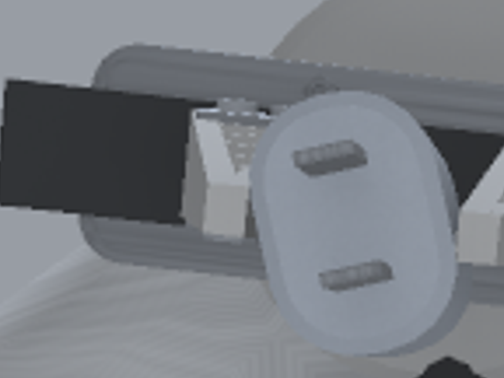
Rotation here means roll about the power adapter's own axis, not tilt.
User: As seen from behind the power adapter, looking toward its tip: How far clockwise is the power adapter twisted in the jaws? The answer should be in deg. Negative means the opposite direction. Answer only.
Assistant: 19
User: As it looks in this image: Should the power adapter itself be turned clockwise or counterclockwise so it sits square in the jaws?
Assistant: Clockwise
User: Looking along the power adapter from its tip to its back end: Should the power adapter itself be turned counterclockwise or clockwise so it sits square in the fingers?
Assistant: Clockwise
